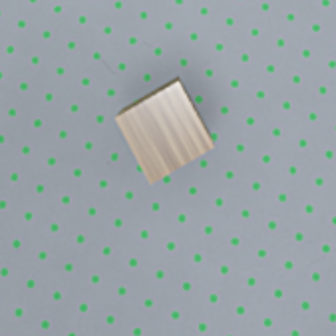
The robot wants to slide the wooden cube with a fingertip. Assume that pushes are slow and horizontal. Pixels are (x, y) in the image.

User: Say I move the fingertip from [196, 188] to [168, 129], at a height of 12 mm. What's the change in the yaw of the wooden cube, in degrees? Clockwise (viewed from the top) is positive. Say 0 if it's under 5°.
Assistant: 0
